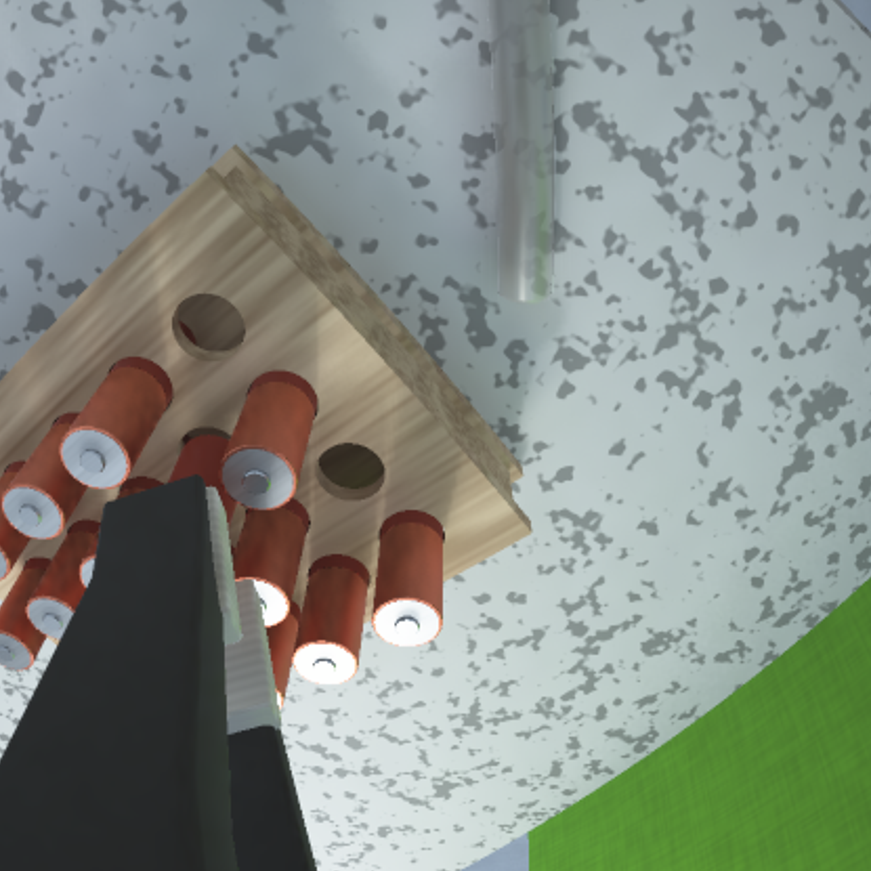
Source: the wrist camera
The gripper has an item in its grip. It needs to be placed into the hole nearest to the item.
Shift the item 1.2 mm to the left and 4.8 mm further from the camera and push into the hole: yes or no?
Yes. It's already straight, so go ahead.
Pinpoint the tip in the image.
(213, 462)
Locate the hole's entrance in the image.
(210, 456)
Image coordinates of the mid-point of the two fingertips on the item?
(184, 563)
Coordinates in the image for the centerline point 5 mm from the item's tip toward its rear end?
(208, 476)
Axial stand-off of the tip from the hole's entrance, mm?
8.1 mm
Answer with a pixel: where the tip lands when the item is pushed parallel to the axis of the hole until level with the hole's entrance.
(222, 441)
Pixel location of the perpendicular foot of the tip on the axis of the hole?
(201, 477)
